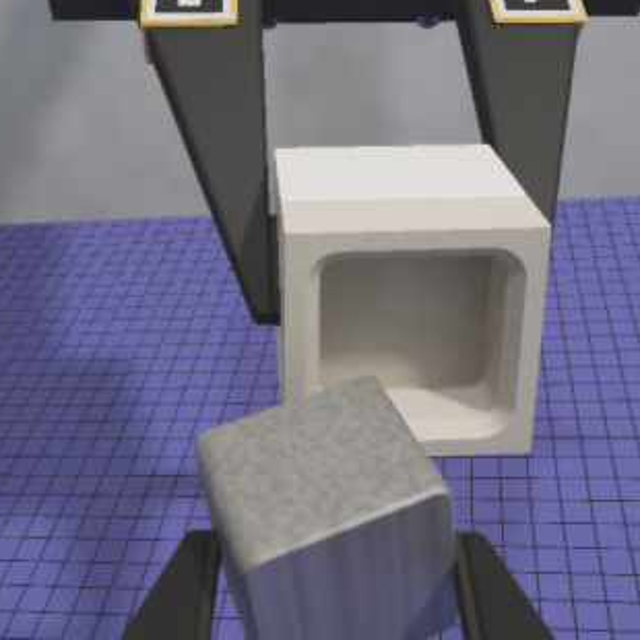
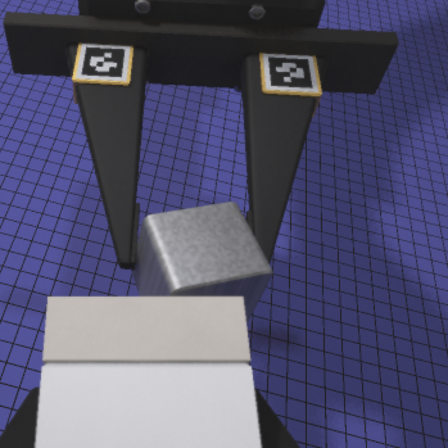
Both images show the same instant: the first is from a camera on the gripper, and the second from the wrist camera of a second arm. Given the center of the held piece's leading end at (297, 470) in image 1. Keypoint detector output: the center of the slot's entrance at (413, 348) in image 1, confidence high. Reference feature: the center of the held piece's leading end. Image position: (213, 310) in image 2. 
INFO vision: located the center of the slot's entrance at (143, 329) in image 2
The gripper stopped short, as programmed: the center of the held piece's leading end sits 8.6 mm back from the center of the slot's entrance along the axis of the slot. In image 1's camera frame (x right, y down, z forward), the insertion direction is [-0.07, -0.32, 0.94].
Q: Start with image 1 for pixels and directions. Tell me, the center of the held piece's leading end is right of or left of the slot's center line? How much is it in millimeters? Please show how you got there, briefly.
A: Leading end at (297, 470), slot at (413, 348)
Gap along the axis ≈ 8.6 mm
Pushed straight in, it lands at (293, 430)
Its miss has a component of 134.1 px left
Scale that way ≈ 7.35 px/mm
Offset = 134.1 / 7.35 = 18.2 mm
Final answer: Left, 18.2 mm

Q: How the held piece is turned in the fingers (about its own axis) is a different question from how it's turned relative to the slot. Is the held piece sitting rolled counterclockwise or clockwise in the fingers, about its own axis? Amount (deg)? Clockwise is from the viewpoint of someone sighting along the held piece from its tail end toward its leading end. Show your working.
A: Across its leading end, its midline runs from (209, 502) to (380, 439)
Square in the fingers, that would run from (208, 494) to (380, 447)
So it's rolled about 7° counterclockwise
Final answer: Counterclockwise, 7°

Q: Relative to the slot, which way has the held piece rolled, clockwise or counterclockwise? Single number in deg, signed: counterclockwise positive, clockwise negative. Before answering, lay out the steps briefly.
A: Across its leading end, its midline runs from (209, 502) to (380, 439)
Matched to the slot, that would run from (208, 492) to (380, 449)
So it's rolled about 9° counterclockwise
Final answer: +9

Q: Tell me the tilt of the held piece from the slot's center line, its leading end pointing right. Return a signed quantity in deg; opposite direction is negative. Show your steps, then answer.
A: Leading end at (297, 470)
20 mm back along its center line: (358, 596)
If it were straight, that would be at (308, 588)
The difference has a component of 46.3 px right
At about 9.07 px/mm, that's 46.3 / 9.07 = 5.1 mm
Its tail end leans asin(5.1 / 20) = 15° that way, so its leading end points left
Final answer: -15

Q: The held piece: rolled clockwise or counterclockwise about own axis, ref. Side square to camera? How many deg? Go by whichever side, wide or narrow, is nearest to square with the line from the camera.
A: Clockwise, 12°

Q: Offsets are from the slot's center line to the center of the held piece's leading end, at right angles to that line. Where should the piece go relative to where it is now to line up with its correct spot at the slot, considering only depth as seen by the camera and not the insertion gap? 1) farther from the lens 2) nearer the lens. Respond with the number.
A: 2

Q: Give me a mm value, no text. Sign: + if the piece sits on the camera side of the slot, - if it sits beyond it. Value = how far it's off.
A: -8.8

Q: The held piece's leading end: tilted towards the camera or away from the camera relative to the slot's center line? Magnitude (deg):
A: Towards, 10°
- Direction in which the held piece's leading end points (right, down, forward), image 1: [-0.35, -0.42, 0.84]
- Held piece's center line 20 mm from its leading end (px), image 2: (183, 239)
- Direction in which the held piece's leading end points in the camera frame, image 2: [0.28, 0.69, -0.66]
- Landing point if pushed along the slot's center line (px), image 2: (216, 348)
